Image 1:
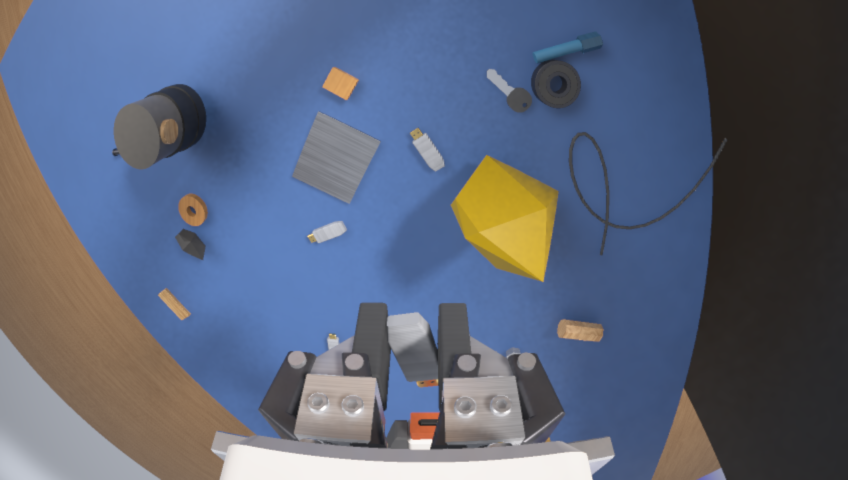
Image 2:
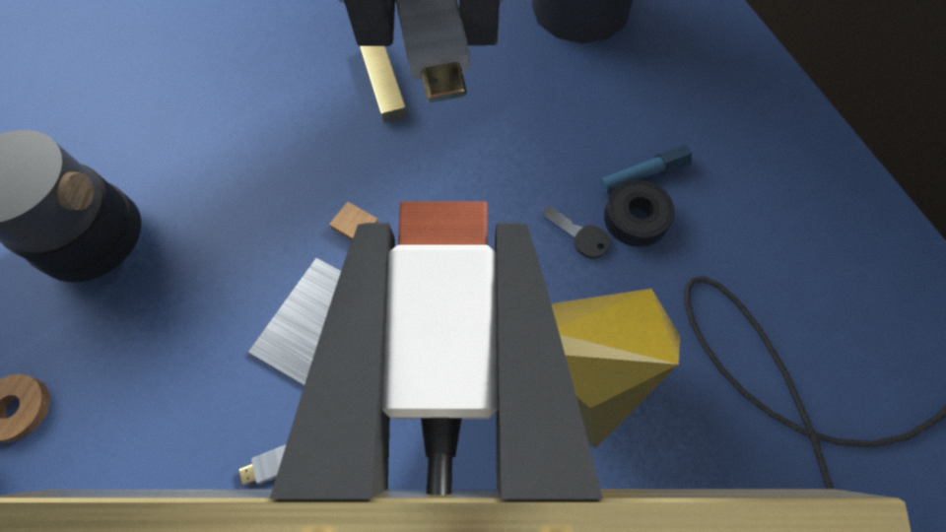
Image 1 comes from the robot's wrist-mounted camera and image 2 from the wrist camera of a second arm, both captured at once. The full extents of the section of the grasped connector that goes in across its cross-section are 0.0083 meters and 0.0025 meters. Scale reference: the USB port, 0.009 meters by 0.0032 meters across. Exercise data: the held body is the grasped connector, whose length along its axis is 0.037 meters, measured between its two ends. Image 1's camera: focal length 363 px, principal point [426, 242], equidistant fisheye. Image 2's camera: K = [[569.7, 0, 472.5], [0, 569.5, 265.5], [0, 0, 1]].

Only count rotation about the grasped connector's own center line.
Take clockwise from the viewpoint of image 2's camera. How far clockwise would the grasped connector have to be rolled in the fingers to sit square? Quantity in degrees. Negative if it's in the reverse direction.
0
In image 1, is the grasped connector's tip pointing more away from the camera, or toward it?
Away
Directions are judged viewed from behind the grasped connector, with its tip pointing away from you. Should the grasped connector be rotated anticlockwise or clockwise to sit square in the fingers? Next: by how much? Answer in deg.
0°
